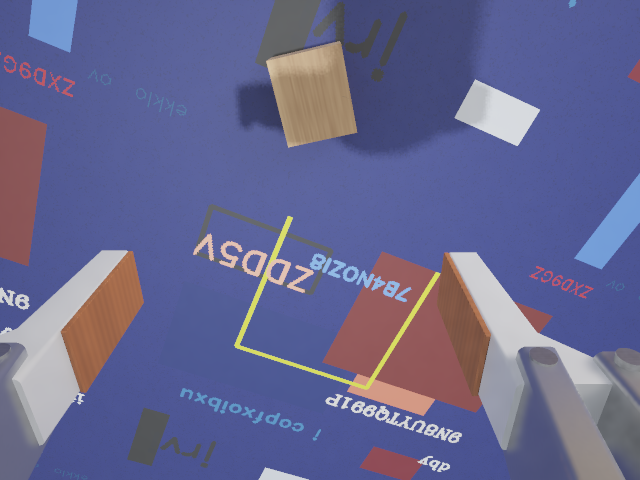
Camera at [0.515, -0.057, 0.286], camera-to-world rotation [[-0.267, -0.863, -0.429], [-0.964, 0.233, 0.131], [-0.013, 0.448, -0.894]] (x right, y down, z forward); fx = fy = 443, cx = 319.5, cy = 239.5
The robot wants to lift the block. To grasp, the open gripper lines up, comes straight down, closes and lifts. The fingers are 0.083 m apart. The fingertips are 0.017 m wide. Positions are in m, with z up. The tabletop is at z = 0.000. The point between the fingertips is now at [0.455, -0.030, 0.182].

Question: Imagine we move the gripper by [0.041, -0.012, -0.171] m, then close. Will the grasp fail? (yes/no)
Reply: no
